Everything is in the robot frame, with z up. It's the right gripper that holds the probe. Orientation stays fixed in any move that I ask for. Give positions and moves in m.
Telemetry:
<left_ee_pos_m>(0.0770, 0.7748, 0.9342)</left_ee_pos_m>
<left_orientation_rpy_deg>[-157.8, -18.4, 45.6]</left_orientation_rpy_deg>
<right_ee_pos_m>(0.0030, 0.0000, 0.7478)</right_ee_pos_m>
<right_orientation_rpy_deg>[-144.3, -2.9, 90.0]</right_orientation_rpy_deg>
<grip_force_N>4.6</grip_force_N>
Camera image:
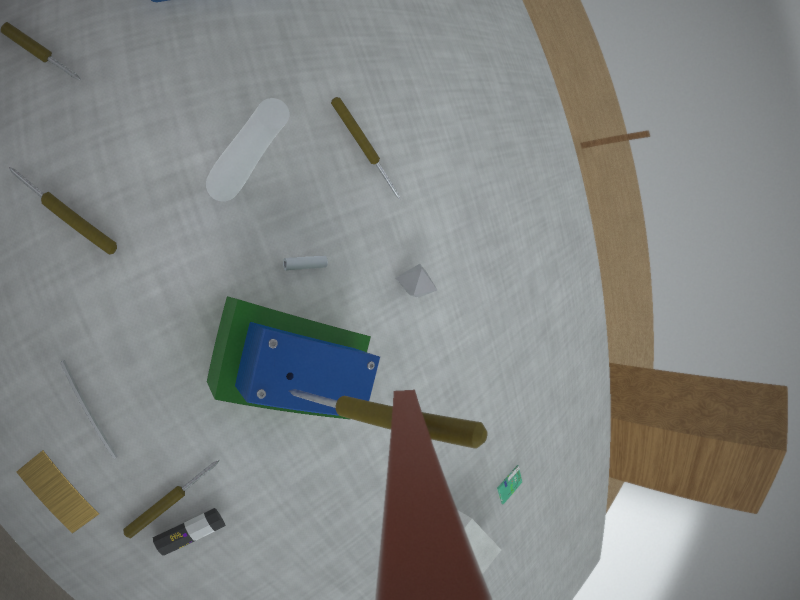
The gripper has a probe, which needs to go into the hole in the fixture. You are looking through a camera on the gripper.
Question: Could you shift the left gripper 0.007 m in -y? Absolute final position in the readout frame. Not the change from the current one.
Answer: (0.0770, 0.7678, 0.9342)
